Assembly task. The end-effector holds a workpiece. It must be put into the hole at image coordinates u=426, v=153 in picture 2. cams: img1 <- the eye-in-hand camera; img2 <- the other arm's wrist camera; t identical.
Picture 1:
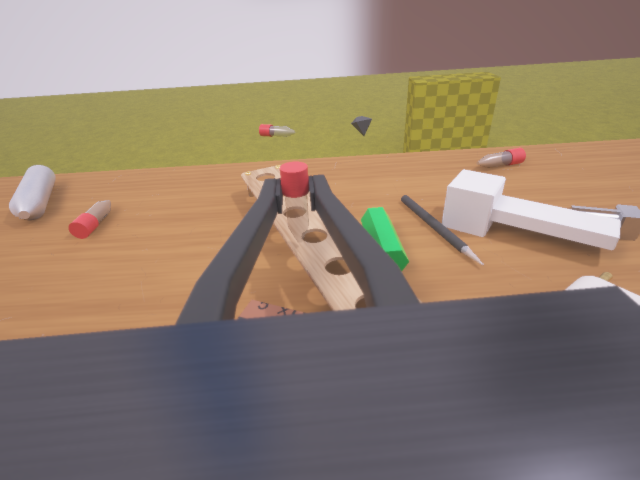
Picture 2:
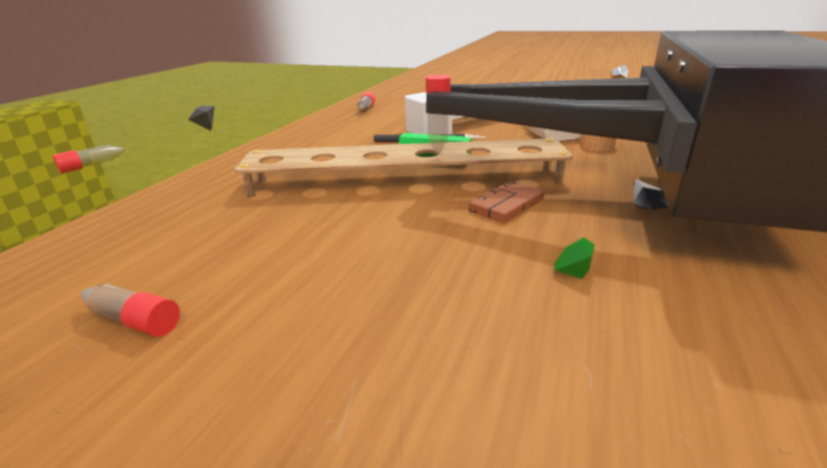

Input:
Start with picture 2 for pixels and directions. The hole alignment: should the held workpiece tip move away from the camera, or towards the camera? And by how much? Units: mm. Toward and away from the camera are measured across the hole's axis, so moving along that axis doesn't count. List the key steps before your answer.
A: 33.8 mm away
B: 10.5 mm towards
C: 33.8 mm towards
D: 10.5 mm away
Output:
Picture 2: leading end at (438, 153), hole at (426, 153)
Picture 1: leading end at (299, 241), hole at (314, 235)
Let g be the gap along the axis, d the offset away from picture 2's camera, and s the offset to the right in picture 2
s ≈ 6.6 mm
In picture 2 it looks -0.3 mm out along the axis: 0.95 g + 0.32 d = -0.3
In picture 1 it looks -8.0 mm across the axis (right is positive): 0.95 d + 0.3 s = -8.0
Solving: g = 3.2 mm, d = -10.5 mm
So: D
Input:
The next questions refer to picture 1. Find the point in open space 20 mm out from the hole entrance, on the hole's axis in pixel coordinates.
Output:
(312, 204)
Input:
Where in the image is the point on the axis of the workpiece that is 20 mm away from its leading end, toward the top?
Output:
(297, 208)
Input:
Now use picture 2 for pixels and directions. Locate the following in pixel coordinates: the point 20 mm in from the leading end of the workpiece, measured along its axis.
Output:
(438, 118)
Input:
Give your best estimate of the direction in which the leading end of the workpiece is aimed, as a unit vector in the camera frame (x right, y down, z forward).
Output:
[0.03, 0.88, 0.47]
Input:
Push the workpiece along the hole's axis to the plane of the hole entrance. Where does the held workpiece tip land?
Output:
(438, 159)
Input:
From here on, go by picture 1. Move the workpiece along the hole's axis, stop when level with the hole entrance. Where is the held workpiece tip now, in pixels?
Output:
(300, 246)
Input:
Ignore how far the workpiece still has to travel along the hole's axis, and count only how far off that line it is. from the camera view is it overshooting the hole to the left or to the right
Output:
to the left
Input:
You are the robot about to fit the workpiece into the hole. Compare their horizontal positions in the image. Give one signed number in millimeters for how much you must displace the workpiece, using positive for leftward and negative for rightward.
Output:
-8.2 mm
